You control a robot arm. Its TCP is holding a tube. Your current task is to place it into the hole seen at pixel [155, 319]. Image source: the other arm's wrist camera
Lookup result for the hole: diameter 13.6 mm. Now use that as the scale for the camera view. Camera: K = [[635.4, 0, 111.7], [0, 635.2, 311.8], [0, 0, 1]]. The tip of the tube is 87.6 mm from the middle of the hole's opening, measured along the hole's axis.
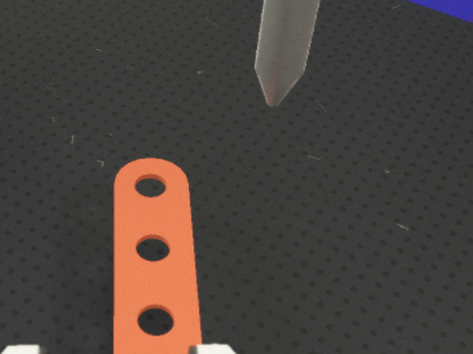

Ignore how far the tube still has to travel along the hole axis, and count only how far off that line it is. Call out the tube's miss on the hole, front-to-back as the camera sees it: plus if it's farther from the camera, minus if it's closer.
+15.9 mm
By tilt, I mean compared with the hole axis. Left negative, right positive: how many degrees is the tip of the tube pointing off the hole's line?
3°
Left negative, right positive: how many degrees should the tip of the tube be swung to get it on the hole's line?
-3°
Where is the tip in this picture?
(273,103)
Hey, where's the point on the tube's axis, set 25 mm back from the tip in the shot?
(289,11)
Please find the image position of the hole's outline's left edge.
(137,316)
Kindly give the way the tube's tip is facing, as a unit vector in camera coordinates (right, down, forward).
[0.06, 0.55, 0.84]
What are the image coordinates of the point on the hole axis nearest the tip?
(173,131)
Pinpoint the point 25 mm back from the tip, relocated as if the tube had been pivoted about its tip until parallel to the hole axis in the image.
(295,11)
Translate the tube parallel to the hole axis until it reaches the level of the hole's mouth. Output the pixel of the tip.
(224,295)
